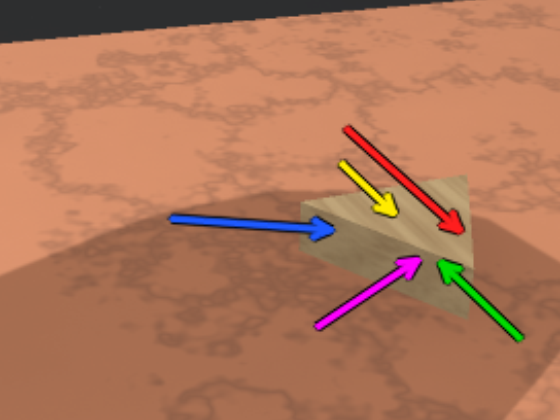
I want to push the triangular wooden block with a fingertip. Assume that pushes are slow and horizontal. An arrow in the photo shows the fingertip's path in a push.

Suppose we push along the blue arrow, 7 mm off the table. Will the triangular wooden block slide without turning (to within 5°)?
Yes
